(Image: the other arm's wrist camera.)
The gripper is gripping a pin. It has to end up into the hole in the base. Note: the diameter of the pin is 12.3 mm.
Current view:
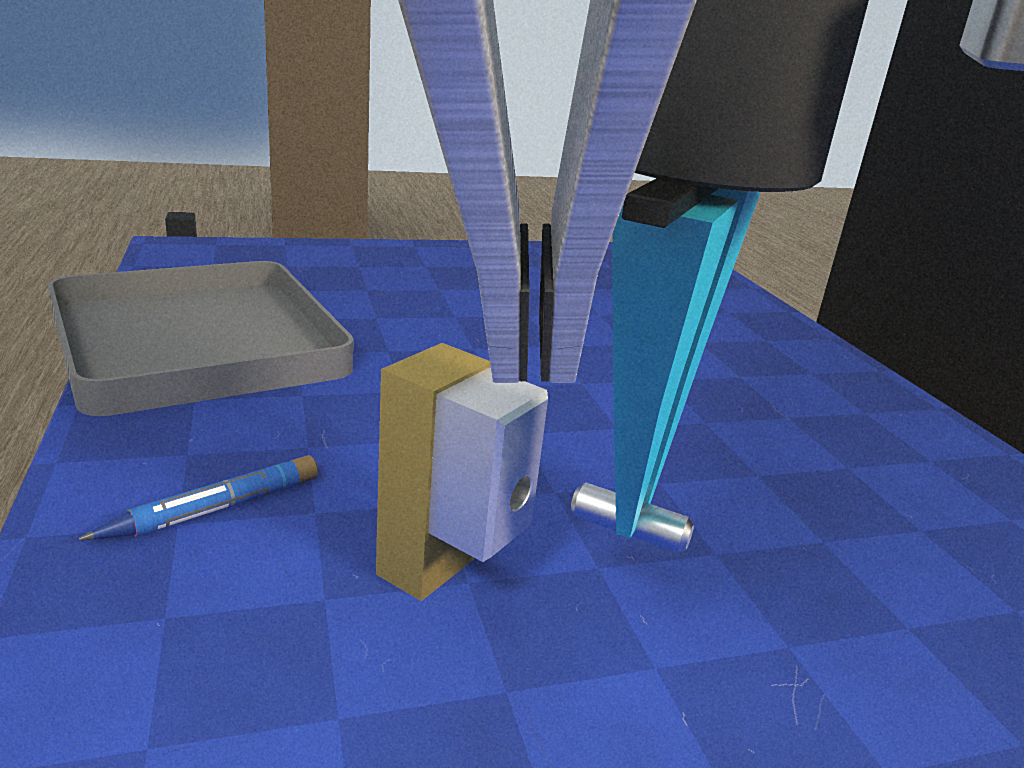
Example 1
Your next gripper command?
Tilt the pin's tail end 5.5° down in the image and 7.2° towards the camera, pivoting on its tip. Move the pin 0.64 cm down in the image and 0.54 cm towards the camera. Then guide it straight in.
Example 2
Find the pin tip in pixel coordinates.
[575, 497]
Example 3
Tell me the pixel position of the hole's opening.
[521, 493]
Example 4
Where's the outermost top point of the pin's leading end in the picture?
[579, 486]
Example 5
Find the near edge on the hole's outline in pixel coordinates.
[514, 490]
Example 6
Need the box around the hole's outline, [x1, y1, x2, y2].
[510, 476, 531, 510]
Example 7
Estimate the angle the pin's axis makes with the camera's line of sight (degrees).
76.2°
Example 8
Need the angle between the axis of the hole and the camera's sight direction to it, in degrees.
65.2°
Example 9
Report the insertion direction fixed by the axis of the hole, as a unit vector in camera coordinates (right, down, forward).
[-0.82, -0.32, 0.48]
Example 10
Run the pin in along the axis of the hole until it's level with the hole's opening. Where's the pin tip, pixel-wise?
[534, 479]
